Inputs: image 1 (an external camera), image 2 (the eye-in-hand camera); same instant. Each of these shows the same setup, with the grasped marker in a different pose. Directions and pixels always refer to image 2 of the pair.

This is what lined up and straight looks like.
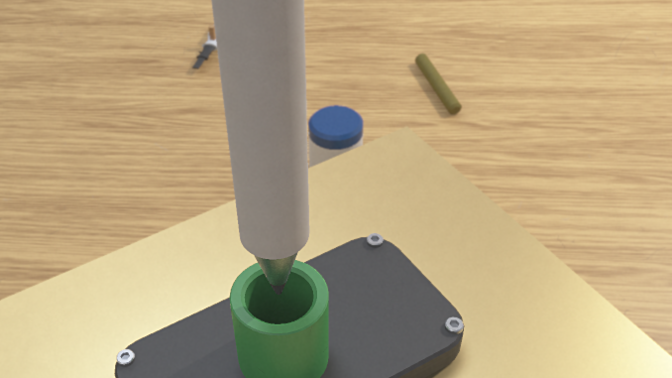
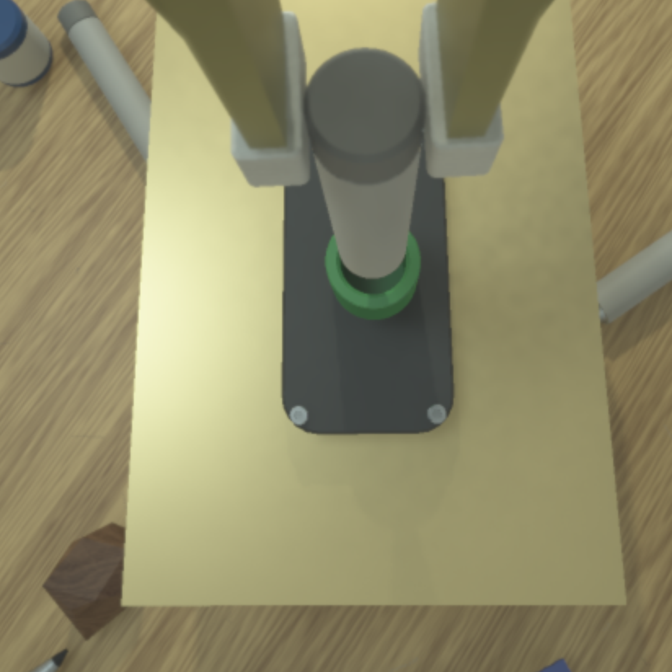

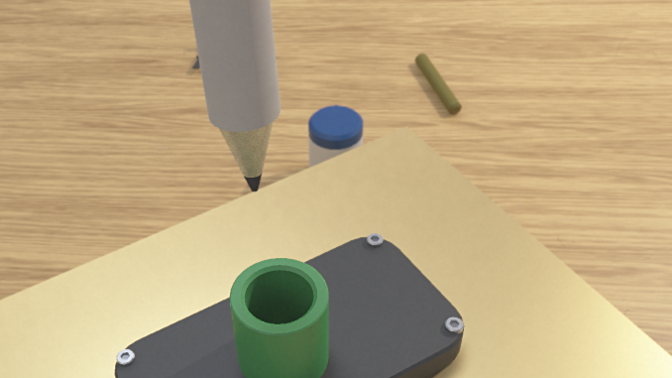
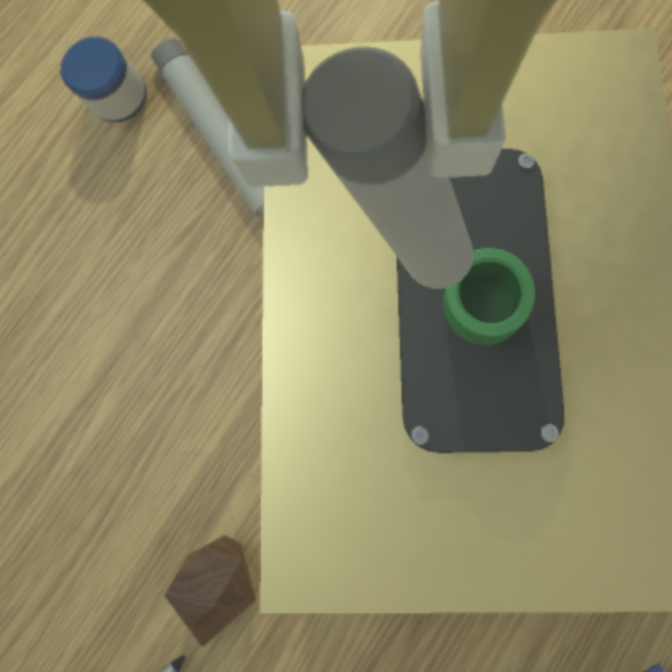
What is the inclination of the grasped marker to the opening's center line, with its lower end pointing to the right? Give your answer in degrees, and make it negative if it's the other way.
7

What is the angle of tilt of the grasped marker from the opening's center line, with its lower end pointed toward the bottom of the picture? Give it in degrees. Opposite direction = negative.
1
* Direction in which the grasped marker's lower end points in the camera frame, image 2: [0.21, 0.32, 0.93]

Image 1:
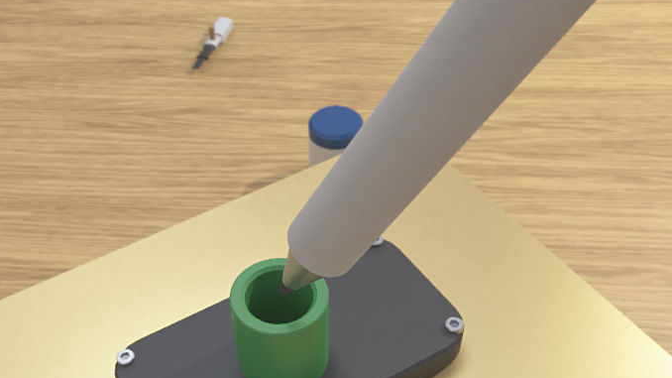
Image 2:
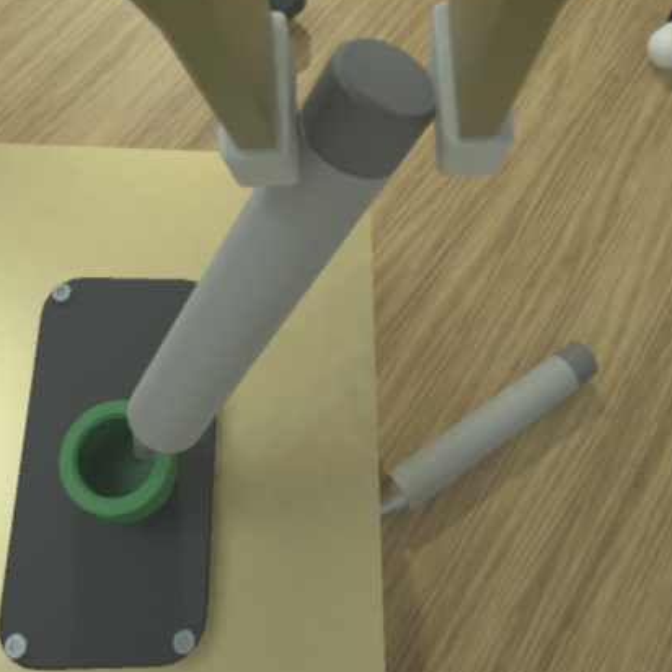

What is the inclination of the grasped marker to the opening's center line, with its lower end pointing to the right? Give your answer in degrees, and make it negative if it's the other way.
-19

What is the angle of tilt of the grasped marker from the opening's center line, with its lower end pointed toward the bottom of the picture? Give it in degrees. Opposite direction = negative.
18
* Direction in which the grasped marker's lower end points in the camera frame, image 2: [-0.43, 0.65, 0.63]

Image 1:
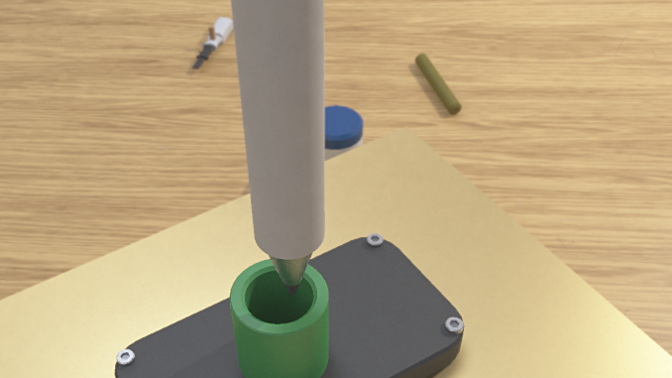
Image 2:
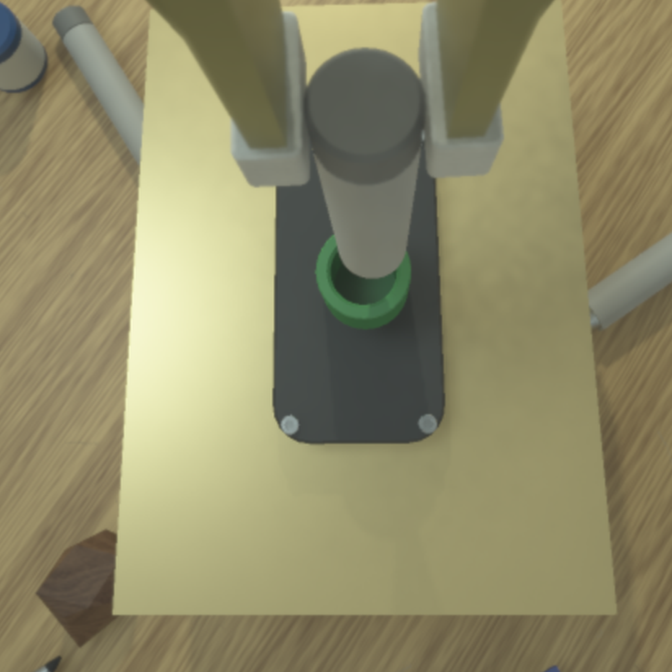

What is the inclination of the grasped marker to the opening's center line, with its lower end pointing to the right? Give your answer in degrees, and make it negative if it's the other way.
0

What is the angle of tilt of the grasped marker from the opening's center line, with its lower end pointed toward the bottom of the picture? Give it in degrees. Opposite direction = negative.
0
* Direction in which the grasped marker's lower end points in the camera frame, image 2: [0.04, 0.29, 0.95]

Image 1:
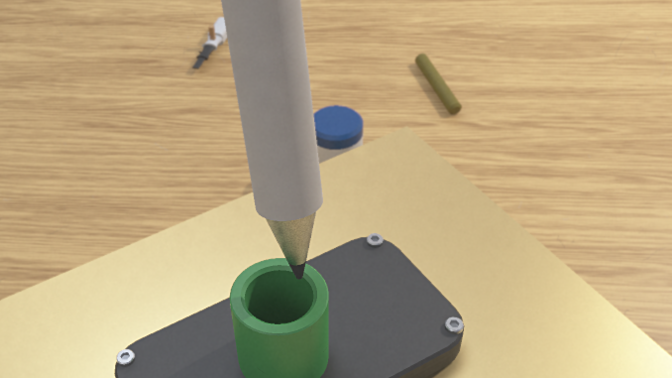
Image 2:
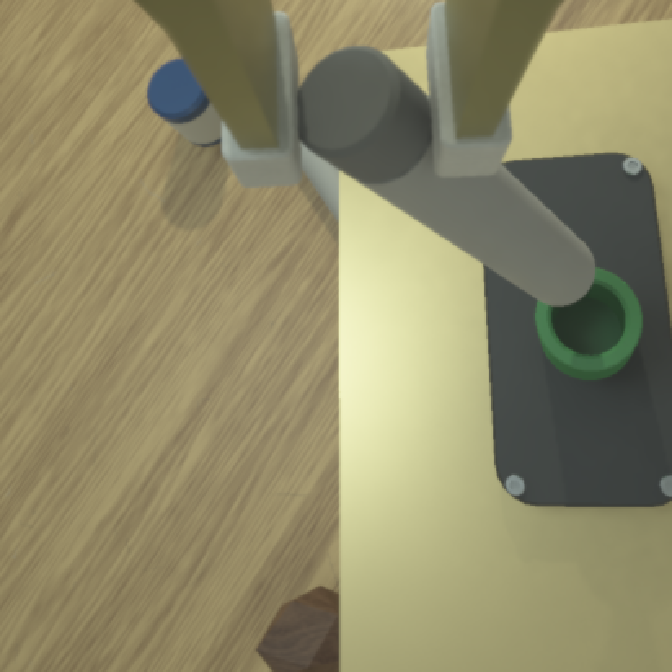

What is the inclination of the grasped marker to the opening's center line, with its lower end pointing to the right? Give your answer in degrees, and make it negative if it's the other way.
15

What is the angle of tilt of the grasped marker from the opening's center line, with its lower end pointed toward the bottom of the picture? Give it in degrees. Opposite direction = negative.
3
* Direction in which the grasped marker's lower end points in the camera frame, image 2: [0.49, 0.34, 0.80]

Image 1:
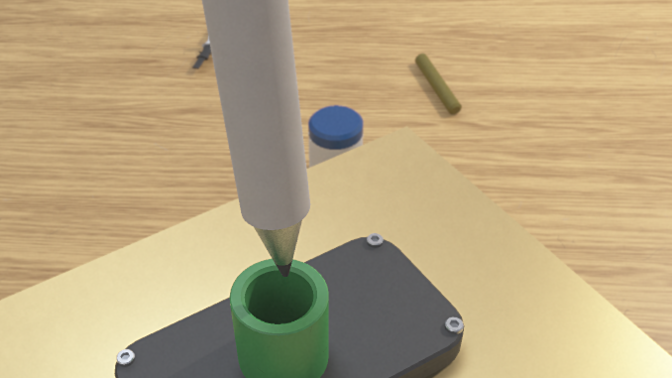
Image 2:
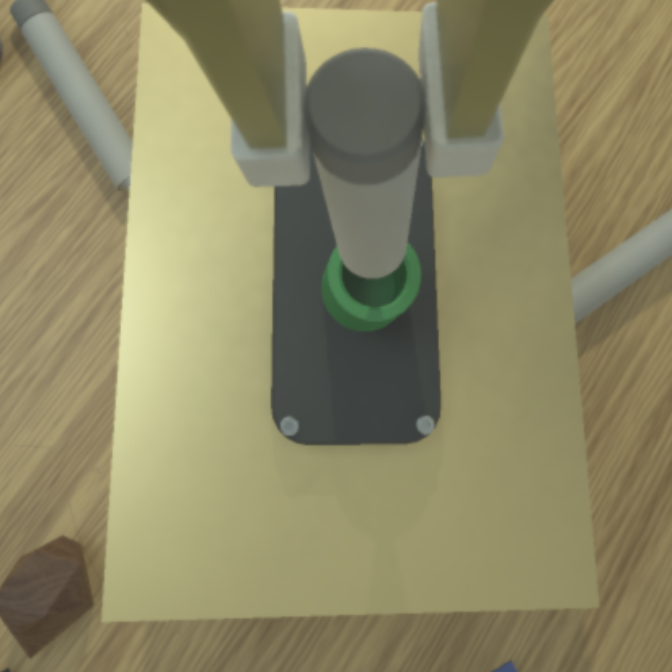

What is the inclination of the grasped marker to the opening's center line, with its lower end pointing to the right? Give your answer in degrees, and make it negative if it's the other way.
7

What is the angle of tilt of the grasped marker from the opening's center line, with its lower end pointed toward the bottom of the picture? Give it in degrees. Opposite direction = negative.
0
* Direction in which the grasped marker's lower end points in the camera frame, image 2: [0.04, 0.29, 0.95]
